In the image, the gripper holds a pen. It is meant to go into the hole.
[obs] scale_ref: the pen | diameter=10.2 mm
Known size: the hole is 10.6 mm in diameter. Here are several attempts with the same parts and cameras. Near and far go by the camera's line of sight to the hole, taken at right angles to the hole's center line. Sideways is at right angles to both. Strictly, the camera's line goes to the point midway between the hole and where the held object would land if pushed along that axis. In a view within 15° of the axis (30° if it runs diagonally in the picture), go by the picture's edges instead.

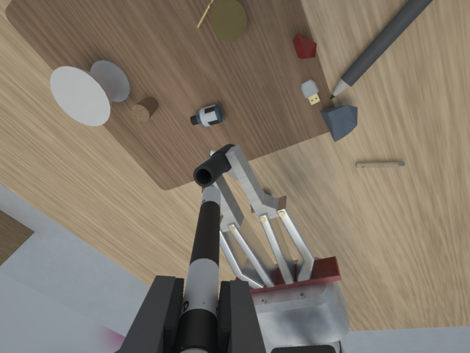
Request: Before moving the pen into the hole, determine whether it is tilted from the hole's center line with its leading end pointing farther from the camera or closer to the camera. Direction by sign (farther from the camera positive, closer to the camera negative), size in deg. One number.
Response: 12.4
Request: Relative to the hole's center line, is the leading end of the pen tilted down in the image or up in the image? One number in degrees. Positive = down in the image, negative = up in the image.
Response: -13.6

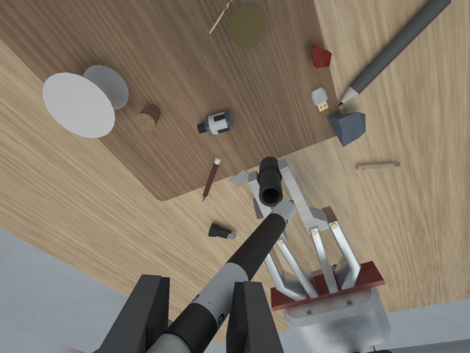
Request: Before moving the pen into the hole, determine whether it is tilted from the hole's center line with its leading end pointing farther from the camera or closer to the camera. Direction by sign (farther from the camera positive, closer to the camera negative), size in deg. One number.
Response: 6.5
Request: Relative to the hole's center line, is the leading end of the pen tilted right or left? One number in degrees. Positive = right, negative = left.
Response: 20.0

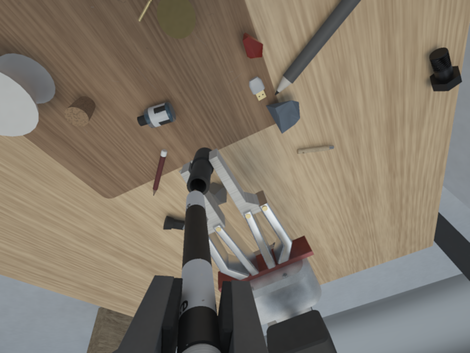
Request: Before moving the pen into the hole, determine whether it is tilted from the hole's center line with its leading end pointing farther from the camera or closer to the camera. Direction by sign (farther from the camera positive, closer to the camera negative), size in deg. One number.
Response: 5.4
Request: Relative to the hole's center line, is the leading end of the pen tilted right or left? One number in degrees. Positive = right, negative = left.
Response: -5.9
